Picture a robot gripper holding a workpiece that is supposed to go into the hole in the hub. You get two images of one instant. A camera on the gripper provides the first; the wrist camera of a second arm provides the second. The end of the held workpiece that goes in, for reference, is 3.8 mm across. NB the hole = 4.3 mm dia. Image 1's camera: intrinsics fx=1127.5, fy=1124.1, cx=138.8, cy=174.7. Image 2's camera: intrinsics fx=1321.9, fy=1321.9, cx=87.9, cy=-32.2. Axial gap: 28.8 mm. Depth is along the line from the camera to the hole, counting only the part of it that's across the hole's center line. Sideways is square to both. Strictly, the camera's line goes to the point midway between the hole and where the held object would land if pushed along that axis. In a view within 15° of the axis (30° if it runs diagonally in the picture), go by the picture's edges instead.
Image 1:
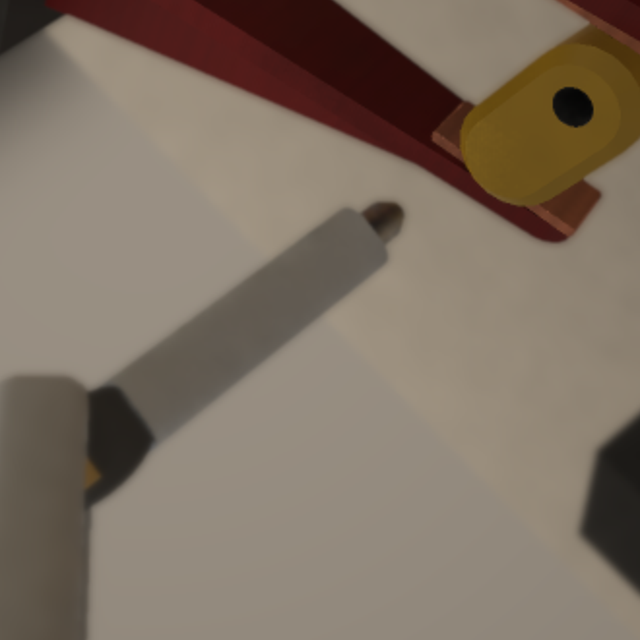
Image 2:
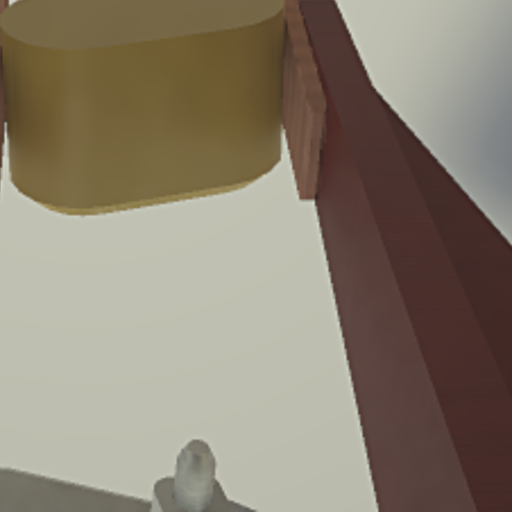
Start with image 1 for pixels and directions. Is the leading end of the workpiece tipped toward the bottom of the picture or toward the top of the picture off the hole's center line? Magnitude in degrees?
2 deg up

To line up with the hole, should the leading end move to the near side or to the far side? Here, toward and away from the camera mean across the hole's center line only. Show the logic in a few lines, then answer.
Image 1: leading end at [395, 211], hole at [572, 107]
Image 2: leading end at [198, 447], hole at [207, 167]
Let g be the gap along the axis, d the offset away from image 1's camera, and s the offset downward in image 1
s ≈ -1.8 mm
In image 1 it looks 17.6 mm out along the axis: 0.56 g + 0.83 d + 0.01 s = 17.6
In image 2 it looks 26.3 mm out along the axis: 0.87 g + 0.16 d - 0.46 s = 26.3
Solving: g = 29.0 mm, d = 1.7 mm
Answer: near side

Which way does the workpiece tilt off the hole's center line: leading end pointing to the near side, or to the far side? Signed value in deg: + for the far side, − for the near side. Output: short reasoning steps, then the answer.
If it were straight, the workpiece would be seen about 44° from end-on
It's seen about 50° from end-on
Its back end leans 50 - 44 = 6° to the far side, so its leading end points to the near side
Answer: -6
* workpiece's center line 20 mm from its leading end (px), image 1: [247, 325]
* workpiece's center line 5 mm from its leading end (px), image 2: [192, 489]
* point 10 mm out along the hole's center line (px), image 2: [208, 263]
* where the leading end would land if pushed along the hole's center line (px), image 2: [195, 180]
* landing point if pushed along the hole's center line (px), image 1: [550, 101]
